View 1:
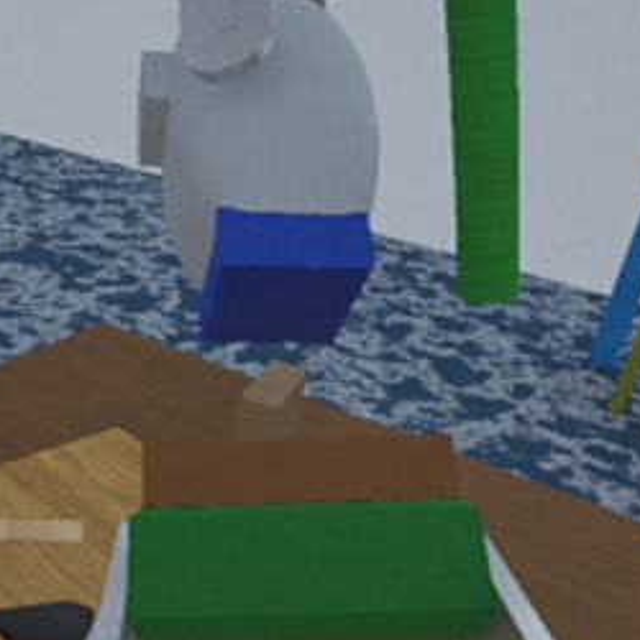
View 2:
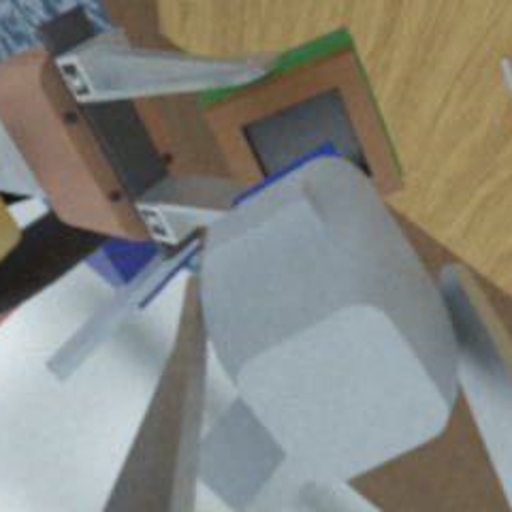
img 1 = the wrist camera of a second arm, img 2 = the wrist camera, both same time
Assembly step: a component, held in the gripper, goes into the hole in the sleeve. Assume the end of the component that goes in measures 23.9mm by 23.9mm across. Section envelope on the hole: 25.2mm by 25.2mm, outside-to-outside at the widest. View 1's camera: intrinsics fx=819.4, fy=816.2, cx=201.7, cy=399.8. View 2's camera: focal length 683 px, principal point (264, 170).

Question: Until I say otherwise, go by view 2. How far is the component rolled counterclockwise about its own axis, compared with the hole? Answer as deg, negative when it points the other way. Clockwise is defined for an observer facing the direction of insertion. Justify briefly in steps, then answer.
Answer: Across its tip, its midline runs from (265, 238) to (356, 185)
Matched to the hole, that would run from (261, 231) to (360, 192)
So it's rolled about 9° counterclockwise
=> 9
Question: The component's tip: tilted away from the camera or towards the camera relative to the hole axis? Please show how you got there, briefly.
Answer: If it were straight, the component would be seen about 27° from end-on
It's seen about 24° from end-on
Its back end leans 27 - 24 = 3° towards the camera, so its tip points away from the camera
=> Away
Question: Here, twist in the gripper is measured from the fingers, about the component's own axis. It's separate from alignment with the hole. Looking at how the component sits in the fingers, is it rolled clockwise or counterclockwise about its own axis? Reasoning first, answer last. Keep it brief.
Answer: Across its tip, its midline runs from (265, 238) to (356, 185)
Square in the fingers, that would run from (257, 214) to (363, 210)
So it's rolled about 31° counterclockwise
=> Counterclockwise
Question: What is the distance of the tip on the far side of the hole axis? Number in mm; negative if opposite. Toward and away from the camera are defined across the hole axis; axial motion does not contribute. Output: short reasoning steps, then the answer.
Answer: View 2: tip at (310, 212), hole at (307, 152)
View 1: tip at (283, 307), hole at (286, 489)
Let g be the gap along the axis, d the offset away from view 2's camera, and s the offset to the right in view 2
s ≈ -2.1 mm
In view 2 it looks 12.7 mm out along the axis: 0.37 g + 0.93 d + 0.01 s = 12.7
In view 1 it looks 29.2 mm out along the axis: 0.95 g + 0.04 d - 0.32 s = 29.2
Solving: g = 30.0 mm, d = 1.8 mm
=> 1.8
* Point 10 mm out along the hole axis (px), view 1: (282, 427)
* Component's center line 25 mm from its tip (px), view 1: (268, 186)
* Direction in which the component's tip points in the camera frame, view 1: [0.06, 0.90, -0.43]
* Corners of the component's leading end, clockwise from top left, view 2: (236, 197), (329, 142), (382, 226), (293, 277)
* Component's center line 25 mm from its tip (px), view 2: (320, 268)
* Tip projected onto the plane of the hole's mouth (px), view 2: (300, 159)
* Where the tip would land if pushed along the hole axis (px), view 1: (296, 483)
